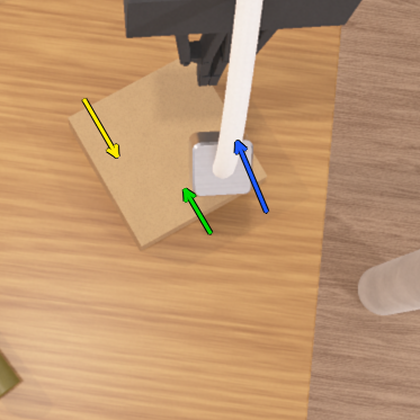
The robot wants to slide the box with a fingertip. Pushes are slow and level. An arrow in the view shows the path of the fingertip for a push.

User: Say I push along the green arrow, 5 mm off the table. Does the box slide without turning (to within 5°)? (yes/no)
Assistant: yes

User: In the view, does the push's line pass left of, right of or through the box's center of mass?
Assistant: Through it

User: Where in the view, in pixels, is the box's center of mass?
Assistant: (165, 151)

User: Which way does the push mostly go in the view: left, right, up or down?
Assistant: up
